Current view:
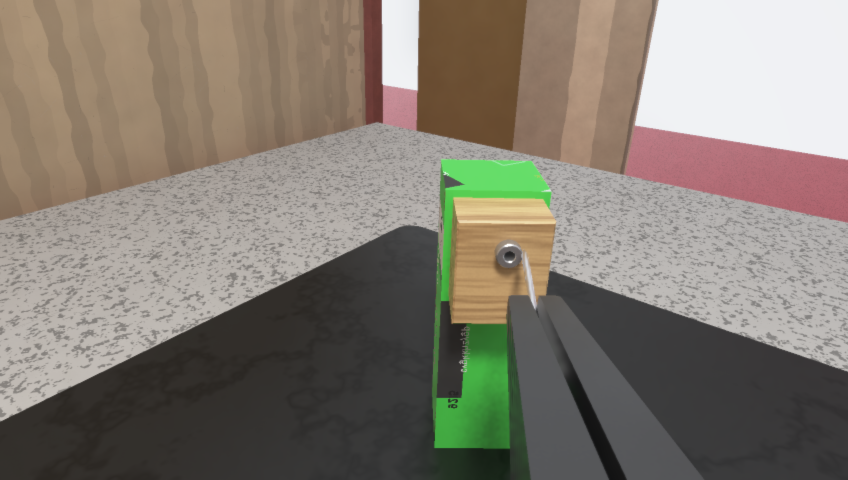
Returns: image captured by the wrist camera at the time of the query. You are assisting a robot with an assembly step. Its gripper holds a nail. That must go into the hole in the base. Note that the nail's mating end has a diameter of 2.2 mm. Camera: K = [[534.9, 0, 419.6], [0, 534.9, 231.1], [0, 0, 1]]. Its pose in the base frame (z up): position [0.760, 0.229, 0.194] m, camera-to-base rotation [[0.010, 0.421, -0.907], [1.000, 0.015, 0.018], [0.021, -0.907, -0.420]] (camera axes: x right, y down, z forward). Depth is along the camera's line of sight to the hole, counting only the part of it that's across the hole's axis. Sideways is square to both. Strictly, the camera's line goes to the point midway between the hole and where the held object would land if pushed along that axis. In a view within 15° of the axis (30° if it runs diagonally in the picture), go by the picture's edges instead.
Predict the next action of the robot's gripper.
Tilt the nail's rear end 8 deg right and 7 deg closer to the camera, pivoting on its tip. Shift the nail 5 mm left and 2 mm farther from the camera. Then push it straight in.
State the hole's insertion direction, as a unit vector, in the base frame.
[-1.00, 0.00, 0.00]
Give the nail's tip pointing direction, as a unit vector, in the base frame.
[-0.98, 0.07, 0.16]
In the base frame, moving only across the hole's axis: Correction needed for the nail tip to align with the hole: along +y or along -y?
-y
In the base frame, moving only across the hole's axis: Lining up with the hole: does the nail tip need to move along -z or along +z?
-z
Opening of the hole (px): (509, 256)
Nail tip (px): (523, 249)
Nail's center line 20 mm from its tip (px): (530, 289)
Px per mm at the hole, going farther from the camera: 2.7
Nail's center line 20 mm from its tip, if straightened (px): (536, 280)
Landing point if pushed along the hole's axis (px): (522, 245)
